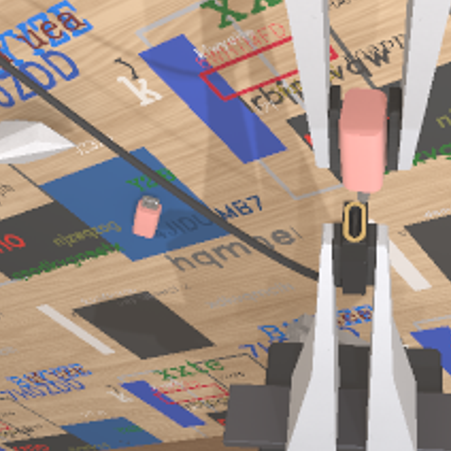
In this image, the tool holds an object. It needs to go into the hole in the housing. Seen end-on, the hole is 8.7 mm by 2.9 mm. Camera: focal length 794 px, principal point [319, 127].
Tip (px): [365, 186]
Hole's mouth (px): [355, 221]
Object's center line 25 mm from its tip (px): [363, 120]
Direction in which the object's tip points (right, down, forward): [0.06, 0.56, 0.82]
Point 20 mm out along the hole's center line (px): [355, 168]
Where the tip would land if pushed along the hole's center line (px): [364, 217]
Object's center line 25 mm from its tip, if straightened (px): [367, 110]

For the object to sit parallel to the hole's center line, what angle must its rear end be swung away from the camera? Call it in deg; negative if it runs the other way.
5

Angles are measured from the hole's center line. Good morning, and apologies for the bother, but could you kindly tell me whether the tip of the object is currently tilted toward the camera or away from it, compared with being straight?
Away

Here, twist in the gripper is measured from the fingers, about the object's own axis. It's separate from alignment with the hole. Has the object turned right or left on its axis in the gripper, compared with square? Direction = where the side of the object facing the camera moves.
Left

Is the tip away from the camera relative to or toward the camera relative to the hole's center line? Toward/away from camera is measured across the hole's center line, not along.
Away

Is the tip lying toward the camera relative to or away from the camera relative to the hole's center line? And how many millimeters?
Away, 1.1 mm

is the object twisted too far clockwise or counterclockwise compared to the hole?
clockwise

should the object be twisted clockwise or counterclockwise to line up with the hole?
counterclockwise
